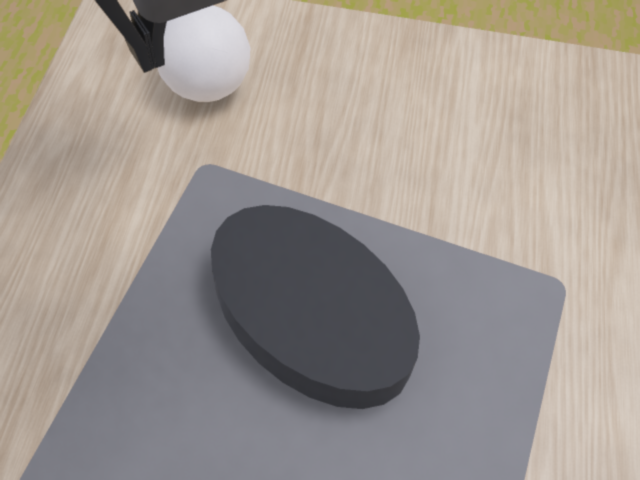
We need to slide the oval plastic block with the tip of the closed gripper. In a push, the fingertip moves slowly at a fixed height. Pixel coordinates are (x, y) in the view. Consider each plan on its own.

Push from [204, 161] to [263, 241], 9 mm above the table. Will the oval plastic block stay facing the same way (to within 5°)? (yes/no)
yes

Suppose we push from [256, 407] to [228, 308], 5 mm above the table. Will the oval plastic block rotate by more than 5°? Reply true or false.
true

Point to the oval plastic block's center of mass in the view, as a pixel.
[311, 303]

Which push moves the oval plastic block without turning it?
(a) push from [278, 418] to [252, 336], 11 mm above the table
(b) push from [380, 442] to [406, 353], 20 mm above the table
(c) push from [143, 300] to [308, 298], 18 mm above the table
(c)

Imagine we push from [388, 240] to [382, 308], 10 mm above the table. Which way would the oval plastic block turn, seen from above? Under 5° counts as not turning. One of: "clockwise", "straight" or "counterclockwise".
clockwise

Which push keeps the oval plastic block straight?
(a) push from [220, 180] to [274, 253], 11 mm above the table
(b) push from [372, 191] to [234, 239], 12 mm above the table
(a)

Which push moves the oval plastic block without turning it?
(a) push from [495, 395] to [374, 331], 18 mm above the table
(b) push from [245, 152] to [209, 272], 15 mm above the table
(a)

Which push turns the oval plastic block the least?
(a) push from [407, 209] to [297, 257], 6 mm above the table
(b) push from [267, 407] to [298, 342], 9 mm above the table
(b)
